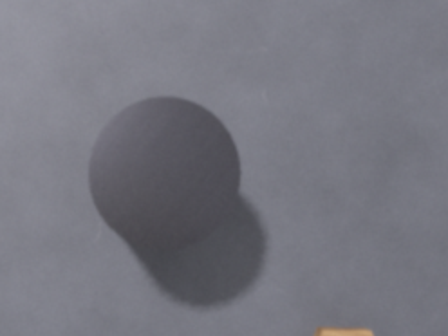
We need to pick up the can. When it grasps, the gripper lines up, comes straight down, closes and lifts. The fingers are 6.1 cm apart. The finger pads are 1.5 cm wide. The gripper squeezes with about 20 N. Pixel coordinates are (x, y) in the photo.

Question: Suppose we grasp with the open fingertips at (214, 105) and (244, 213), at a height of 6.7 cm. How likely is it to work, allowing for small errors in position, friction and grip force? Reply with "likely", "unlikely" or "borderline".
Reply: unlikely
